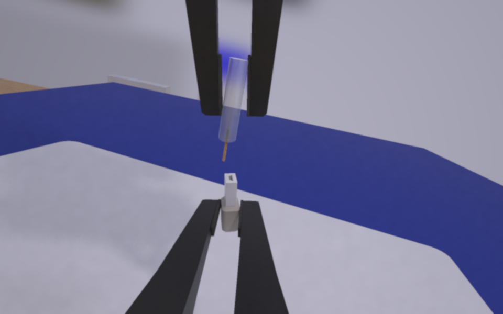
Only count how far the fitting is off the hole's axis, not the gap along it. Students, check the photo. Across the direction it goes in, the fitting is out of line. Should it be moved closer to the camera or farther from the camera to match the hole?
Closer
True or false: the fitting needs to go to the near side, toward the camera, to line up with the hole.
True
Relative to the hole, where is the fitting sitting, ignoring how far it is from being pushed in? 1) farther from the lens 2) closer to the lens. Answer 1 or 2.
1
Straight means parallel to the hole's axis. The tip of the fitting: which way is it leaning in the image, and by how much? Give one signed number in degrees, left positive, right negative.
8°
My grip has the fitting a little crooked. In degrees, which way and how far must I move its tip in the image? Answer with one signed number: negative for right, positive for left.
-8°
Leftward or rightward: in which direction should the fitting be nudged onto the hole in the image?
Rightward
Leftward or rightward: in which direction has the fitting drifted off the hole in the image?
Leftward
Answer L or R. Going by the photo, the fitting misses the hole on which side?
L
